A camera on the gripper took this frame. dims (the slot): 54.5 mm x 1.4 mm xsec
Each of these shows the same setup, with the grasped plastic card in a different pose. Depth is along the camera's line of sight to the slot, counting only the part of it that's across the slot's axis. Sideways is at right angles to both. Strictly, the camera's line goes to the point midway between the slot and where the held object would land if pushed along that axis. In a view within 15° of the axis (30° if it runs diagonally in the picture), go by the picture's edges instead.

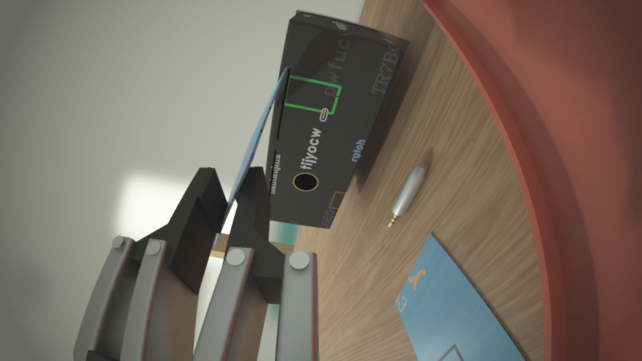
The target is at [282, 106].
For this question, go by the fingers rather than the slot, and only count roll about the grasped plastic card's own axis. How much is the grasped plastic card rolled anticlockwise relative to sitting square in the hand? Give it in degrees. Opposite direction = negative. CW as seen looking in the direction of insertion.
-29.9
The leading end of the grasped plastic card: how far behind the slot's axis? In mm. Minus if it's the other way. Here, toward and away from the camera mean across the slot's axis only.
-5
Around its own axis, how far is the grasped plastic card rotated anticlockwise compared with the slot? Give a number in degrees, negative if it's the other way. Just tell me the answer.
-16.5

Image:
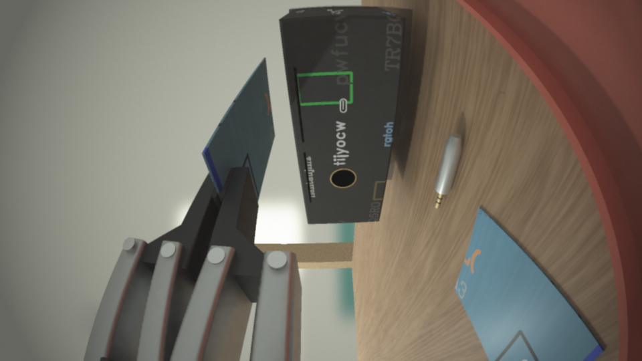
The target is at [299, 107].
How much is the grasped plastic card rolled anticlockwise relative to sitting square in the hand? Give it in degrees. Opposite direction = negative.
0.0
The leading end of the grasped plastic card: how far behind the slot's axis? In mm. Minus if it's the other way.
-4
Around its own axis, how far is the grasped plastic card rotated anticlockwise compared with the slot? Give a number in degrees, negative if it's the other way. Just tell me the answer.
-3.2

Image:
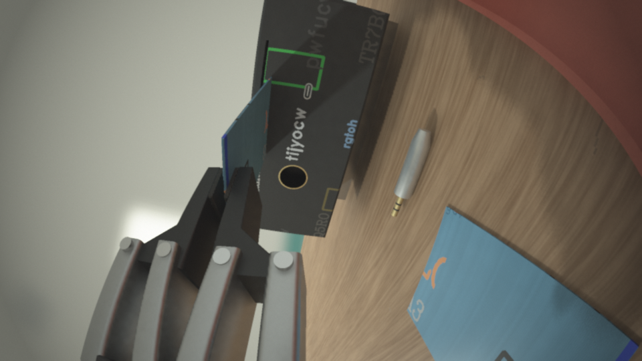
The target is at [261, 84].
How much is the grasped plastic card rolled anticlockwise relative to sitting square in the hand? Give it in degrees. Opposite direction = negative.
-9.5
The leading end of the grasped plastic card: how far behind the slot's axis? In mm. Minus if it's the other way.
17
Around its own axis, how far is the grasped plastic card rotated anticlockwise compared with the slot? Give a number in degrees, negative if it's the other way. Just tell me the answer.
1.7

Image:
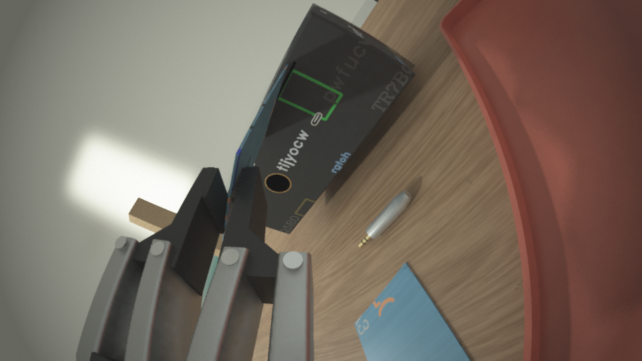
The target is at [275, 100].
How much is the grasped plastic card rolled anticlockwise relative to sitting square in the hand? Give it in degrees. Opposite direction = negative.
-21.7
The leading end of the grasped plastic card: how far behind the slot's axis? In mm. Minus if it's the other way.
2
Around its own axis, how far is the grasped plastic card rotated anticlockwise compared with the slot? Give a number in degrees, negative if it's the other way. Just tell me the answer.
7.1
